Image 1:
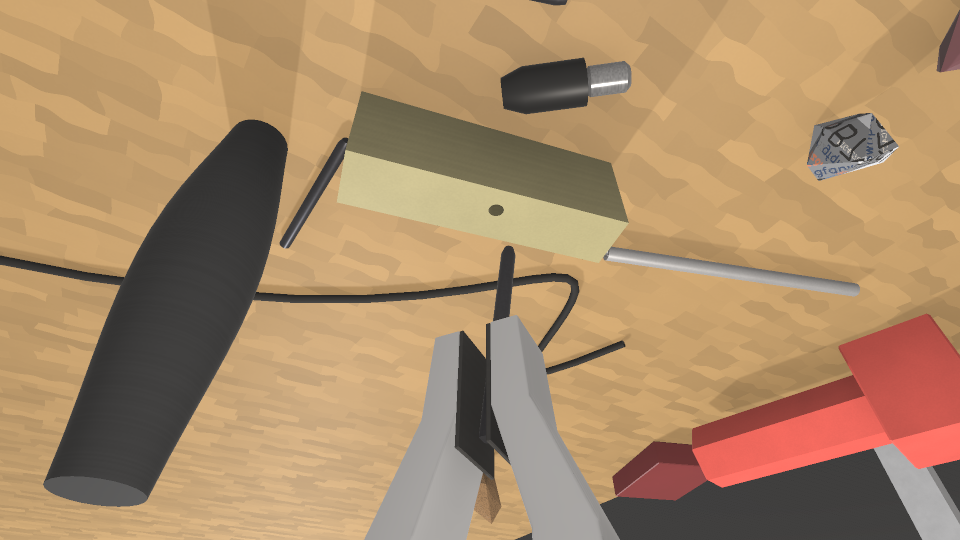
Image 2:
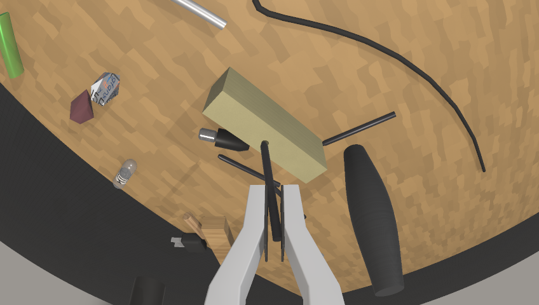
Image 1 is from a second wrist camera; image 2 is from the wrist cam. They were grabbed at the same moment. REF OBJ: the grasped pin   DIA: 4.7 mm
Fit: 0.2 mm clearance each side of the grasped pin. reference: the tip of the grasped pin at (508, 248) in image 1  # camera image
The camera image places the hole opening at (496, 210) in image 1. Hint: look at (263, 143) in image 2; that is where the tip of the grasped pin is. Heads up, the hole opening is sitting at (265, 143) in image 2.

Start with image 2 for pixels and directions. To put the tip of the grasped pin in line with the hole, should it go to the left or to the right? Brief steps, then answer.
Tip at (263, 143), hole at (265, 143)
Gap along the axis ≈ 10.3 mm
Pushed straight in, it lands at (264, 132)
Its miss has a component of 1.3 px to the left
Scale that way ≈ 1.54 px/mm
Offset = 1.3 / 1.54 = 0.8 mm
Answer: right

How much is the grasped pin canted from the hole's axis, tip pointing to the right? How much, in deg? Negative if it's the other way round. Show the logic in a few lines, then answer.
Tip at (263, 143)
50 mm back along its center line: (273, 212)
If it were straight, that would be at (261, 210)
The difference has a component of 12.6 px to the right
At about 2.05 px/mm, that's 12.6 / 2.05 = 6.1 mm
Its tail end leans asin(6.1 / 50) = 7° that way, so its tip points to the left
Answer: -7

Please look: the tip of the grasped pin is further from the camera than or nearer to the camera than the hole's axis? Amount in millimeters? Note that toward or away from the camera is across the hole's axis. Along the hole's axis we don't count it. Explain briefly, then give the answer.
Image 2: tip at (263, 143), hole at (265, 143)
Image 1: tip at (508, 248), hole at (496, 210)
Let g be the gap along the axis, d the offset away from image 2's camera, and s the offset to the right in image 2
s ≈ -0.8 mm
In image 2 it looks 0.1 mm out along the axis: 0.65 g + 0.76 d = 0.1
In image 1 it looks 12.8 mm out along the axis: 0.67 g - 0.7 d + 0.24 s = 12.8
Solving: g = 10.3 mm, d = -8.7 mm
Answer: 8.7 mm nearer

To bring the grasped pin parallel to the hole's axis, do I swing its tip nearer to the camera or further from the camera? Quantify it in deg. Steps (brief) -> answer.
Tip at (263, 143)
50 mm back along its center line: (273, 212)
If it were straight, that would be at (261, 210)
The difference has a component of 2.3 px further from the camera
At about 1.17 px/mm, that's 2.3 / 1.17 = 2.0 mm
Its tail end leans asin(2.0 / 50) = 2° that way, so its tip points nearer to the camera
Answer: 2° further
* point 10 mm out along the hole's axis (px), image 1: (497, 231)
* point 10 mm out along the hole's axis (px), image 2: (264, 153)
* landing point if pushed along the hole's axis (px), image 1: (507, 227)

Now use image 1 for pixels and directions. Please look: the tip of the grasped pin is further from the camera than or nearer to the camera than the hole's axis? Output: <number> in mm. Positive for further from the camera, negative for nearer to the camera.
8.0

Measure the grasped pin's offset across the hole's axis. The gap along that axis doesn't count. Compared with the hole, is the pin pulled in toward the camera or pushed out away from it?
Pushed out
